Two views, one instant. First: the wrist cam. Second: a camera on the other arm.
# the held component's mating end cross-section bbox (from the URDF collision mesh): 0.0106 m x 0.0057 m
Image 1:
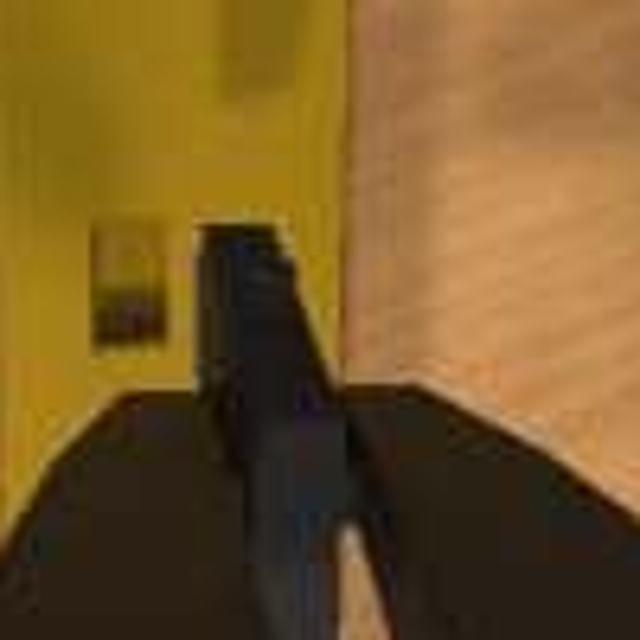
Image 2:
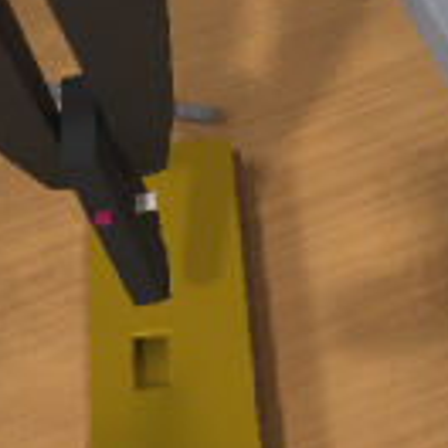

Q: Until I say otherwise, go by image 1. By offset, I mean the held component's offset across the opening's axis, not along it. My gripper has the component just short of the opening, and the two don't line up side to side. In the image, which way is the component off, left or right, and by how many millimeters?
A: Right, 3 mm

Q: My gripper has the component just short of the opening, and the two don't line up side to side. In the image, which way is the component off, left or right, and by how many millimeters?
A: Right, 3 mm

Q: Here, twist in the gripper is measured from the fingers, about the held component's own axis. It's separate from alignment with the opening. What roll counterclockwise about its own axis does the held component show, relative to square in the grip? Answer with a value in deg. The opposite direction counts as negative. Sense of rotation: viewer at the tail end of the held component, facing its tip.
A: 0

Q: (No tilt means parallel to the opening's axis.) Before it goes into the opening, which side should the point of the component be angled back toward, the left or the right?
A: It should be angled back toward the left.

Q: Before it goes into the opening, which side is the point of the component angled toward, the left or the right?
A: It's angled toward the right.

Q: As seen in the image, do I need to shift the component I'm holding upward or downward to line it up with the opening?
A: downward

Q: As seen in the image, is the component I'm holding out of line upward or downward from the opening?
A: upward
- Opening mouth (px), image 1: (133,285)
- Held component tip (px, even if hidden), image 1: (228,311)
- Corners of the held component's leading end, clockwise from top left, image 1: (196,255), (261,253), (259,367), (196,368)
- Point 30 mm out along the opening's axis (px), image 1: (214,387)
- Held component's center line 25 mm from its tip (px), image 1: (257,413)
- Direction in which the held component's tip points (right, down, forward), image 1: [0.01, -0.38, 0.92]
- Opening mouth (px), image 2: (151,359)
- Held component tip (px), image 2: (155,278)
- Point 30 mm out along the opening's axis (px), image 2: (139,281)
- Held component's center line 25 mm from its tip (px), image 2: (121,207)
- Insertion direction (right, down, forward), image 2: [0.08, 0.65, 0.76]
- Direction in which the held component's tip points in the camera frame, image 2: [0.25, 0.62, 0.74]
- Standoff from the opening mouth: 24 mm
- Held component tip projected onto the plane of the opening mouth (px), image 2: (164,339)
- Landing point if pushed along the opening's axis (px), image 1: (162,237)
